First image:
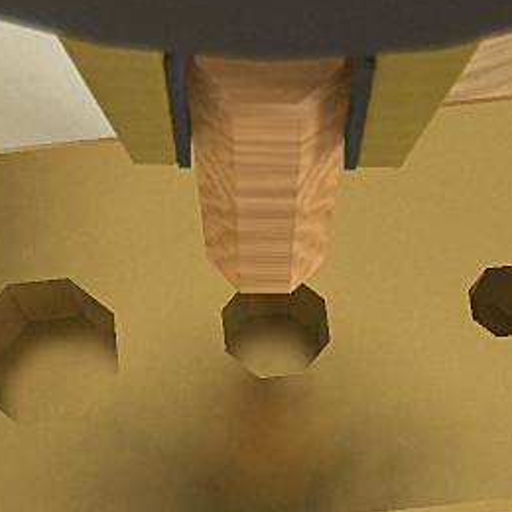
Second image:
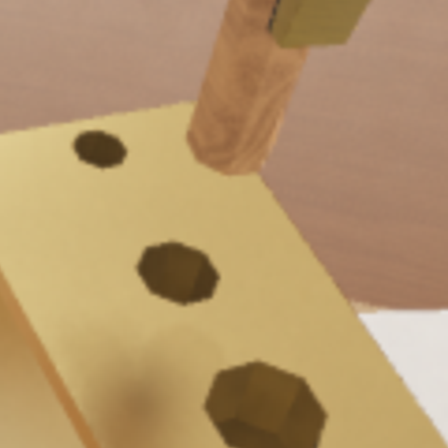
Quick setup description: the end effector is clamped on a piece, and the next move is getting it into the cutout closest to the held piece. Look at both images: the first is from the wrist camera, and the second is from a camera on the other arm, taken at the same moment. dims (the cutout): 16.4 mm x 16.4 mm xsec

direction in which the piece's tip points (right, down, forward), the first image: [0.01, 0.20, 0.98]
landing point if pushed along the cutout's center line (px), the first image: [264, 326]
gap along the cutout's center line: 36 mm
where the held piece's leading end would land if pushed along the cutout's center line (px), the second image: [182, 278]
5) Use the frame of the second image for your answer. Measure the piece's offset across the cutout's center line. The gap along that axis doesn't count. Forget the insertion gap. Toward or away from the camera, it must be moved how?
Away from the camera
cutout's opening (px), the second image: [178, 272]
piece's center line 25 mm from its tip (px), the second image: [262, 46]
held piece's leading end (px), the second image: [226, 150]
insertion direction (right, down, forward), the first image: [0.01, 0.20, 0.98]
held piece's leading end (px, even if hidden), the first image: [266, 240]
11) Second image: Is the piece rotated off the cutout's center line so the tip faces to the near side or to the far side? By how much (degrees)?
0 degrees
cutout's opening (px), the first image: [275, 325]
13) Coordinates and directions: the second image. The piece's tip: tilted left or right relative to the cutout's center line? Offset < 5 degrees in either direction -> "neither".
neither
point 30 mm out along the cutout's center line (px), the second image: [214, 166]
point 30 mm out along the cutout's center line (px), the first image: [278, 255]
